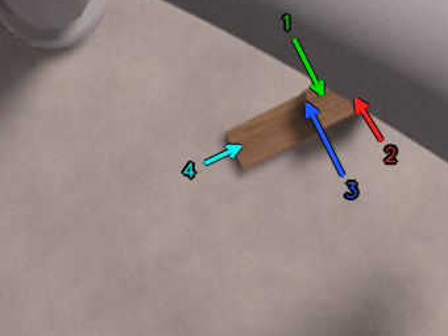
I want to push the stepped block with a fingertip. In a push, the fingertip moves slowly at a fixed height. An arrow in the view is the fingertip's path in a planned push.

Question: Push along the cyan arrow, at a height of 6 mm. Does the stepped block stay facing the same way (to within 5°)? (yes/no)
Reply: yes
